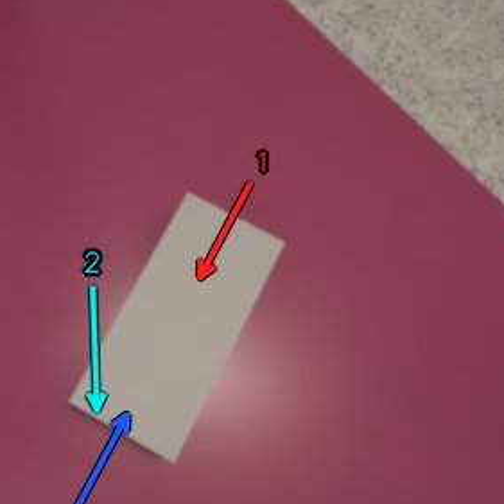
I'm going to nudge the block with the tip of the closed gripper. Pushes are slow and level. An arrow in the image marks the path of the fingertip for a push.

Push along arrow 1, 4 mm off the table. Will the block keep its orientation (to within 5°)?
Yes
